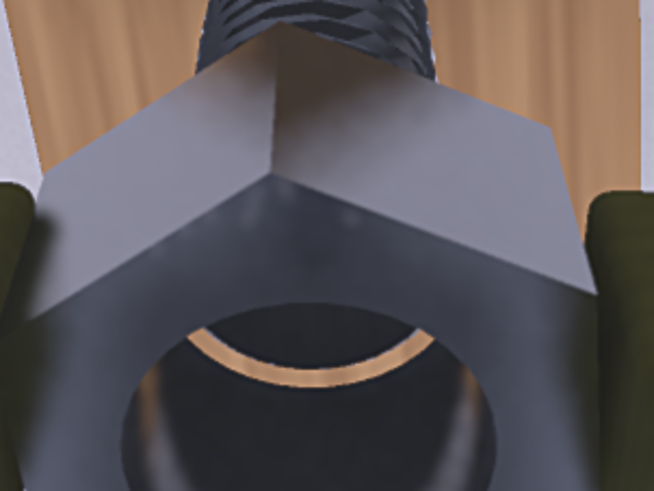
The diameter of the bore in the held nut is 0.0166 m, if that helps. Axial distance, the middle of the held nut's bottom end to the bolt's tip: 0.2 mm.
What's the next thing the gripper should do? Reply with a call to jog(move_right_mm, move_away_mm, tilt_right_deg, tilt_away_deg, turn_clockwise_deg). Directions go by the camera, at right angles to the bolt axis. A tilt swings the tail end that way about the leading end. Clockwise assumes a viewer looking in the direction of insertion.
jog(0.0, 0.0, 0, 0, 0)
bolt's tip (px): (312, 262)
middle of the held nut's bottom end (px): (312, 265)
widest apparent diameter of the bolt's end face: 273 px
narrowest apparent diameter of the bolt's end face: 221 px
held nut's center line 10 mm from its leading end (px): (310, 396)
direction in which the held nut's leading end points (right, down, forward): [-0.02, -0.43, 0.90]
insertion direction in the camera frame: [-0.02, -0.43, 0.90]
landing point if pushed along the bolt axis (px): (312, 263)
